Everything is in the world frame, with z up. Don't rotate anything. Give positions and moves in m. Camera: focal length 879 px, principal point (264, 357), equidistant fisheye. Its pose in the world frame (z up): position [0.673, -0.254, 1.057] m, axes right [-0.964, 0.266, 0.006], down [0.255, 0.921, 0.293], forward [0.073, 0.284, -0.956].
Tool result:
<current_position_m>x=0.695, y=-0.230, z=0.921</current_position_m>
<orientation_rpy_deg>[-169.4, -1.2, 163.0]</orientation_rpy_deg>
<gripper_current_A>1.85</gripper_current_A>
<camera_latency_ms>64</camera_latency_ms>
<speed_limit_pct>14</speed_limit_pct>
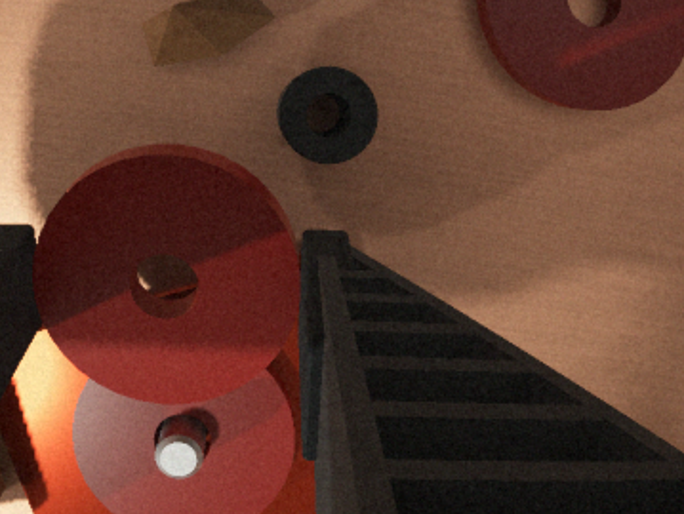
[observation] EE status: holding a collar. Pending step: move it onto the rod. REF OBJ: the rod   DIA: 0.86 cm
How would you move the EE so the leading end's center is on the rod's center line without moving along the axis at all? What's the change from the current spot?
x=0.009, y=0.034, z=0.000
